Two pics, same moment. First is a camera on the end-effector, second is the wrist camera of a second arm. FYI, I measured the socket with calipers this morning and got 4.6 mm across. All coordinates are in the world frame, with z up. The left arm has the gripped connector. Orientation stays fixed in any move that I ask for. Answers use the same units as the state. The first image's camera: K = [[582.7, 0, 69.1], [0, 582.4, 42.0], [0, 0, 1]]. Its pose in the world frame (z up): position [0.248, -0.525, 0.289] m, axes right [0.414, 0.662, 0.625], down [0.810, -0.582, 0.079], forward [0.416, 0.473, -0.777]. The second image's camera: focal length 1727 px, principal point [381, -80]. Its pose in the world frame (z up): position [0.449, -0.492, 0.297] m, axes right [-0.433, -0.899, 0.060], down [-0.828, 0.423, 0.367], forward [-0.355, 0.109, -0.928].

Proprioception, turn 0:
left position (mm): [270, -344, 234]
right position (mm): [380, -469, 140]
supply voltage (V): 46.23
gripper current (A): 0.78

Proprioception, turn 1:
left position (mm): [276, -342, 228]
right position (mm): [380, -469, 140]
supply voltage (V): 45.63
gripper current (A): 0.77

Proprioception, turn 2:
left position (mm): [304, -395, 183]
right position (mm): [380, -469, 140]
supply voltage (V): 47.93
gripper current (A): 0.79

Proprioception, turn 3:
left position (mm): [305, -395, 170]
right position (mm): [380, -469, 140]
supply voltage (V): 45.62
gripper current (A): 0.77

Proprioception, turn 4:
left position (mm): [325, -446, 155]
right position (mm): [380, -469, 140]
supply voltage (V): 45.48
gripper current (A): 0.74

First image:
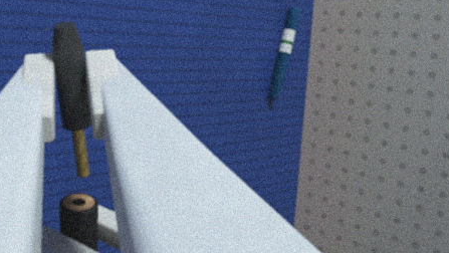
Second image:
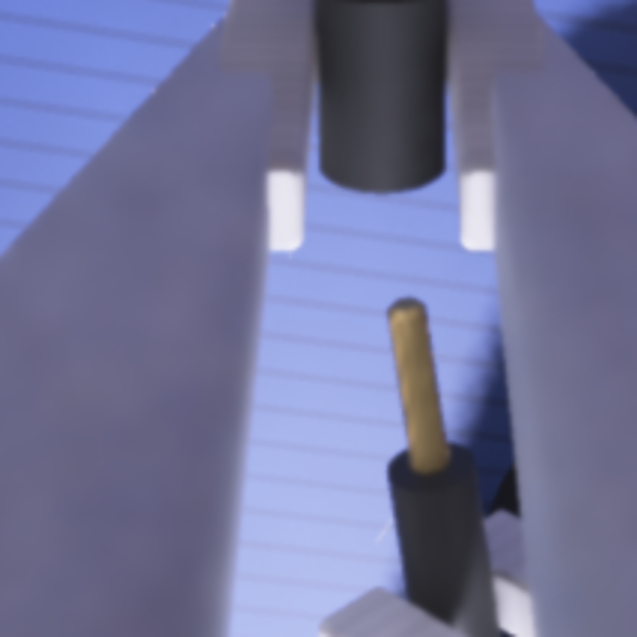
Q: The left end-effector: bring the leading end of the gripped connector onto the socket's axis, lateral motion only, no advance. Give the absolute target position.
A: [325, -444, 150]
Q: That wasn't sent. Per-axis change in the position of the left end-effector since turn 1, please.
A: [49, -104, -73]
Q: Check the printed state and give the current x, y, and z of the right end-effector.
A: [380, -469, 140]
